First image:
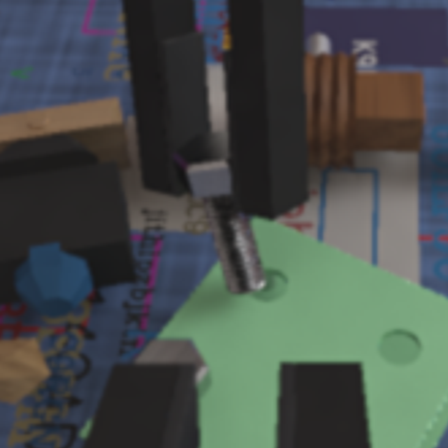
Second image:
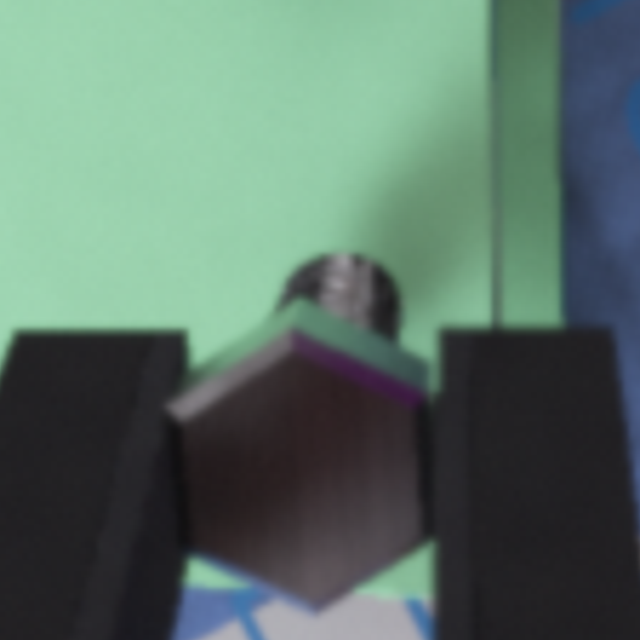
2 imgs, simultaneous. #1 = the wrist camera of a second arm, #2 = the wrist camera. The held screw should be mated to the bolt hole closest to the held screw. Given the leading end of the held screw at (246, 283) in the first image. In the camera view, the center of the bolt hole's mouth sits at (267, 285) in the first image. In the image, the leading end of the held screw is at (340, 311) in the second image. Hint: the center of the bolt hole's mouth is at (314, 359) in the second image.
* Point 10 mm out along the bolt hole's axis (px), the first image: (265, 260)
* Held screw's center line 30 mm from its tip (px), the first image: (219, 180)
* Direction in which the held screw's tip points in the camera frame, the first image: [0.18, 0.77, 0.62]
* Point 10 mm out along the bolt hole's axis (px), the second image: (268, 375)
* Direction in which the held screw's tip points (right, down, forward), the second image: [0.02, -0.20, 0.98]
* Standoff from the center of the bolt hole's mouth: 3.1 mm
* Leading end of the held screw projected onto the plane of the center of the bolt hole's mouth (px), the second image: (353, 307)
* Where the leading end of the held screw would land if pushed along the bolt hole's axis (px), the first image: (247, 291)
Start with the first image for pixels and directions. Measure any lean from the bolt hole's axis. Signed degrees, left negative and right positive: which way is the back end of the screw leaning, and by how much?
-7°
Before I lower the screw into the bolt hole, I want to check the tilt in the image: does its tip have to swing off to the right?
No
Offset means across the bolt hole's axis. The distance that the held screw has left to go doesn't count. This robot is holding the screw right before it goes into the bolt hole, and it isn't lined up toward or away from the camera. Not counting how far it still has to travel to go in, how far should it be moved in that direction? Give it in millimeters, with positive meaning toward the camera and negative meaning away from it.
-1.2 mm
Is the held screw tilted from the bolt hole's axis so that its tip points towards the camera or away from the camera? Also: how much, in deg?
Towards, 17°
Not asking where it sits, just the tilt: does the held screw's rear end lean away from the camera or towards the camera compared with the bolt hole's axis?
Away
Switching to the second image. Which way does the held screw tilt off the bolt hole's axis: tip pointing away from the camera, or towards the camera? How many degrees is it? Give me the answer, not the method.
Away, 12°
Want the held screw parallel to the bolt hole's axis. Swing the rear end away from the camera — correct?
Yes
